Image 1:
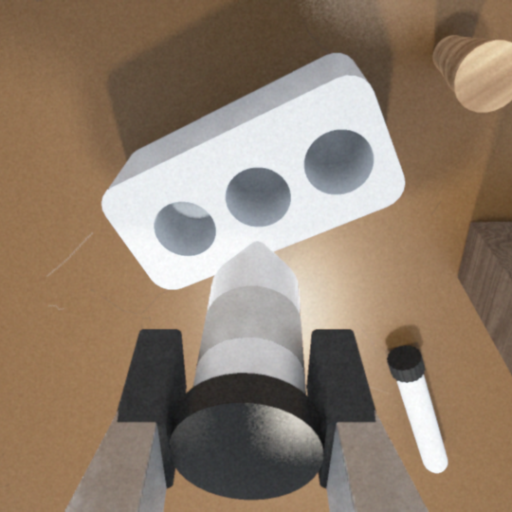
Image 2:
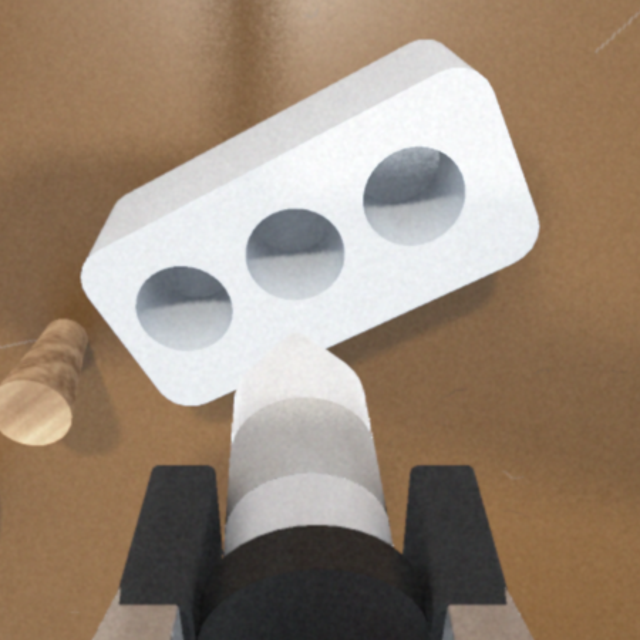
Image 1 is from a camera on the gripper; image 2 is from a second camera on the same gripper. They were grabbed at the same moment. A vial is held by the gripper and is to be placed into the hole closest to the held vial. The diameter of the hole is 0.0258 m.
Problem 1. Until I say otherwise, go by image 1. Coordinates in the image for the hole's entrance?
[258, 198]

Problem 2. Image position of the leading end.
[257, 249]

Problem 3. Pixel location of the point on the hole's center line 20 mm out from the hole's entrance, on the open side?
[256, 222]

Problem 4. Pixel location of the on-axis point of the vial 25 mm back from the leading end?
[254, 297]

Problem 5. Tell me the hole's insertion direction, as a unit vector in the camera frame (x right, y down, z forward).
[0.05, -0.54, 0.84]

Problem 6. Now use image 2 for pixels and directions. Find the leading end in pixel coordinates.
[296, 344]

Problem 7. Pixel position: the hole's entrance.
[295, 255]

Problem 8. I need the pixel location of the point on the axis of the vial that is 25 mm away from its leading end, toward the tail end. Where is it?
[300, 415]

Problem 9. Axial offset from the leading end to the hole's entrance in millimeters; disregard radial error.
41.1 mm

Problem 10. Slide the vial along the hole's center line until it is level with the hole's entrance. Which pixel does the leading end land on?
[291, 263]

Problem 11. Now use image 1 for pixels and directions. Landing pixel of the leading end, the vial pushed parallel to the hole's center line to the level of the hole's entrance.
[260, 193]

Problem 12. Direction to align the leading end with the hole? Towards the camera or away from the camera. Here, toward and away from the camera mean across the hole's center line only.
Away

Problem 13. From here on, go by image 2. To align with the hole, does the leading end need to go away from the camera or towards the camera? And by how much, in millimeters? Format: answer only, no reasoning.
2.0 mm towards
